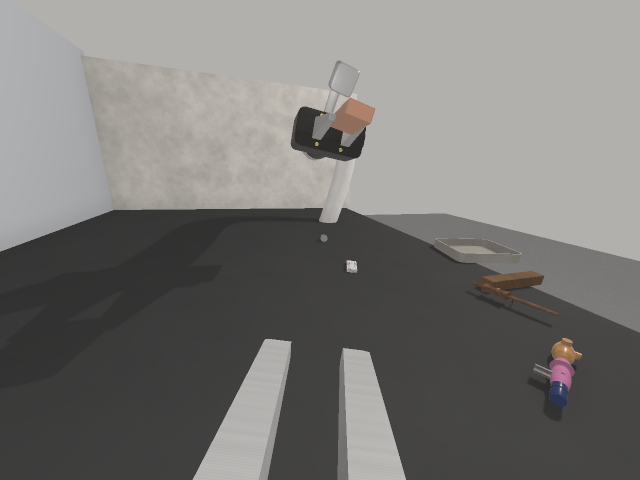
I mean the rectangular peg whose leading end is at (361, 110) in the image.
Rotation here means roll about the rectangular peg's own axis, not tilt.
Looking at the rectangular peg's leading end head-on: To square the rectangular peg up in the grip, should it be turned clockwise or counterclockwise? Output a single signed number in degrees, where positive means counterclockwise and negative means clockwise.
6
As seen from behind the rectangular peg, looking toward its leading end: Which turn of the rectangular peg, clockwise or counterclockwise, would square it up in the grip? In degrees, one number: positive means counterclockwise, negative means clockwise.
-6
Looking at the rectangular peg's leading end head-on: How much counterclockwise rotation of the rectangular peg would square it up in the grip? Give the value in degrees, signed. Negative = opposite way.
6
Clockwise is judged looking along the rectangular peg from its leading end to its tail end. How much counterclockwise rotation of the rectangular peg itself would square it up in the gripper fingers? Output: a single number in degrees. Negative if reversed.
6
